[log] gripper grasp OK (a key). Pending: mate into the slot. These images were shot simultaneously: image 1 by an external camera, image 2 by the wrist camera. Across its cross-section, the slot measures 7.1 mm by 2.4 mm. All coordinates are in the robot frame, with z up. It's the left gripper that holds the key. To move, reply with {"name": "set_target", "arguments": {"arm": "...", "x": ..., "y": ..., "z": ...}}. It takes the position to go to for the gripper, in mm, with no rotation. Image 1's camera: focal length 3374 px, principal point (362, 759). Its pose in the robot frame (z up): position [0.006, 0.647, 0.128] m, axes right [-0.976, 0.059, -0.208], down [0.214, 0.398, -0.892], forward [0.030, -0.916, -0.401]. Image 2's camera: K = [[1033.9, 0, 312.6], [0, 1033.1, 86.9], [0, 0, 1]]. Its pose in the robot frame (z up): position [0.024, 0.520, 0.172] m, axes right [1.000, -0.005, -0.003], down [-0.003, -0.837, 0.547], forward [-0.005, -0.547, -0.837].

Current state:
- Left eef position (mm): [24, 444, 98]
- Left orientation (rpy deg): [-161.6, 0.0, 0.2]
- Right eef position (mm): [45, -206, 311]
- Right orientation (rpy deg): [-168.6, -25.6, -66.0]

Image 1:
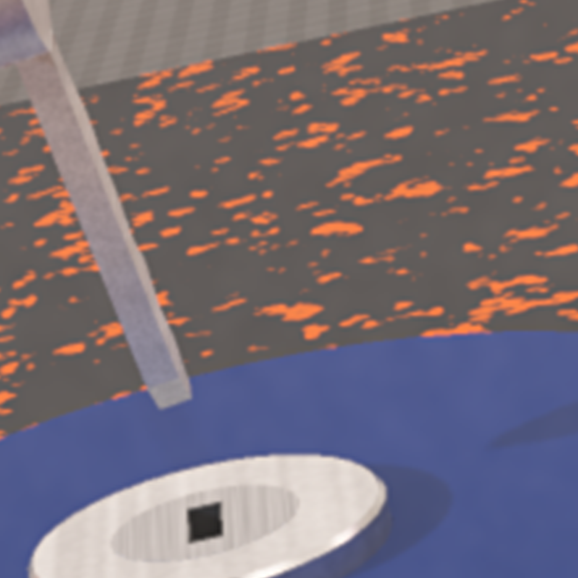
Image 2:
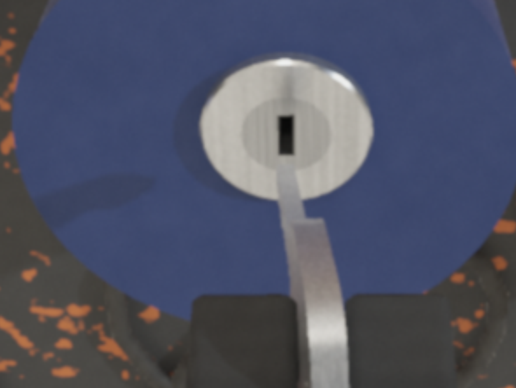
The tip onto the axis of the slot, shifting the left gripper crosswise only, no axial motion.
{"name": "set_target", "arguments": {"arm": "left", "x": 24, "y": 445, "z": 98}}
